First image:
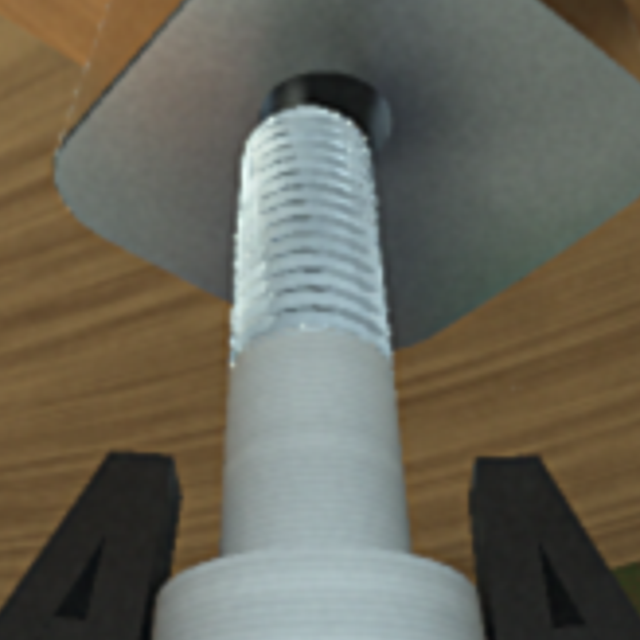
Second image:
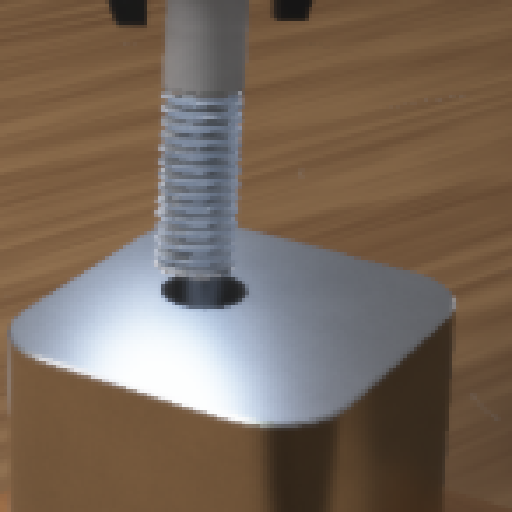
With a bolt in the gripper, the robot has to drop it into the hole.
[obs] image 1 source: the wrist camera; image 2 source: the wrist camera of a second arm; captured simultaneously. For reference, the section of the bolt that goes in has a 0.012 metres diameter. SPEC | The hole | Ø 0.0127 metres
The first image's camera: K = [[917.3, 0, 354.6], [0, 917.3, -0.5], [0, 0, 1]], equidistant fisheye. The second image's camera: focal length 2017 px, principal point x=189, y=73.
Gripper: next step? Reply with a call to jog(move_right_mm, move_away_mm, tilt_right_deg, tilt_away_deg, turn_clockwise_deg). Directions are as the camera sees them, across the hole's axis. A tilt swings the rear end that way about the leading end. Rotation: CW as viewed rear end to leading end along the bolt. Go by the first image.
jog(1.5, -0.6, -2, 7, 0)
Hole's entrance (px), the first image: x=325, y=122
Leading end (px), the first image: x=307, y=156
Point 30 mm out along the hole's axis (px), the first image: x=315, y=395
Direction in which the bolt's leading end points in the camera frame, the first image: [-0.05, -0.46, 0.88]
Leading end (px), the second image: x=194, y=266
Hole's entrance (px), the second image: x=204, y=290
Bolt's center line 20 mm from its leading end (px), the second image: x=201, y=131
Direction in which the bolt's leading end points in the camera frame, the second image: [-0.05, 0.98, 0.20]
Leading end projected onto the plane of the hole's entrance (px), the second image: x=194, y=292
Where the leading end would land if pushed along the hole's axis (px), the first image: x=308, y=127
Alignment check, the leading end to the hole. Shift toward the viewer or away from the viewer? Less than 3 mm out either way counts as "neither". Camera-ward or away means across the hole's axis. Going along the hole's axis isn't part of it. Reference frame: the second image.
neither
